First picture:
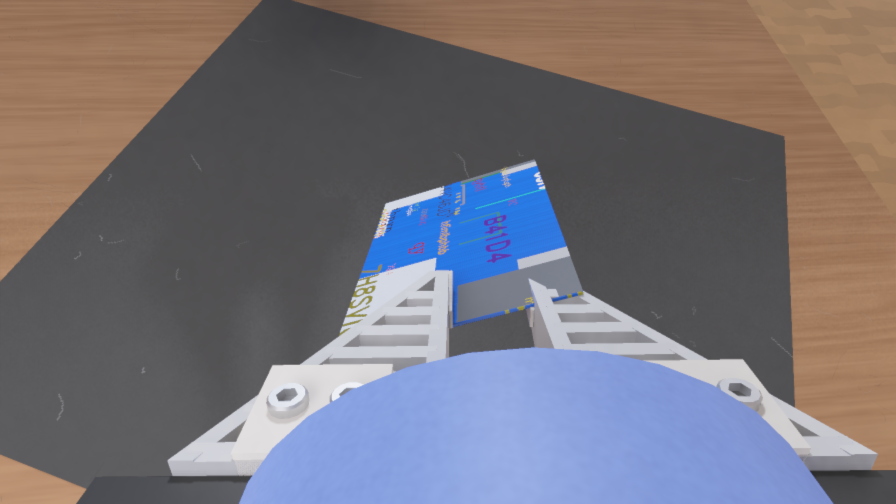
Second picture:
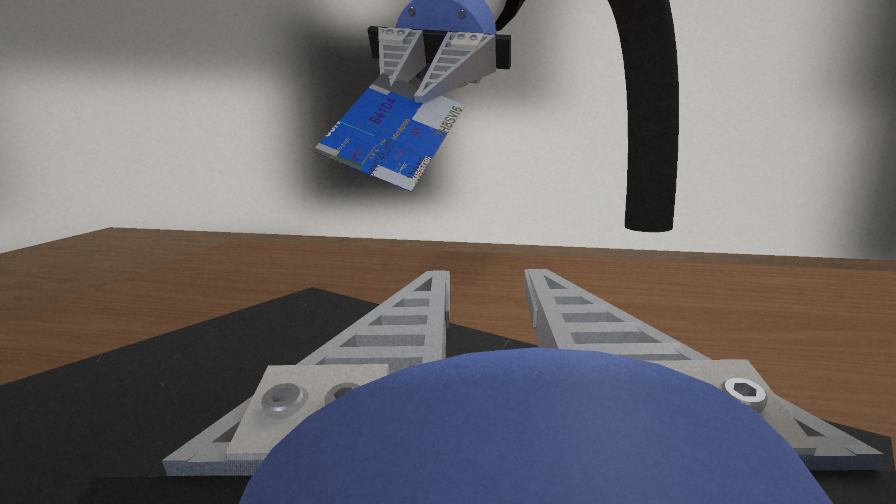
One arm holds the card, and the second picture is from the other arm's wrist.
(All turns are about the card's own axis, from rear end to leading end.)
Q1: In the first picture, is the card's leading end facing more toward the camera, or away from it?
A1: Away

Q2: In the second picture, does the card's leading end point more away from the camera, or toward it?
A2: Toward

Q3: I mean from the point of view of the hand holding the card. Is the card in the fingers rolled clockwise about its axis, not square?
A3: No

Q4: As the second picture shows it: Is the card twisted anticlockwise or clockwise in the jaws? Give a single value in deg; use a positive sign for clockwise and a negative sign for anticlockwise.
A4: 17

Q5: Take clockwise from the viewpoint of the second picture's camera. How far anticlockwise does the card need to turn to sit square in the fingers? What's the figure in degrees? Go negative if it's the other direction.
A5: 17
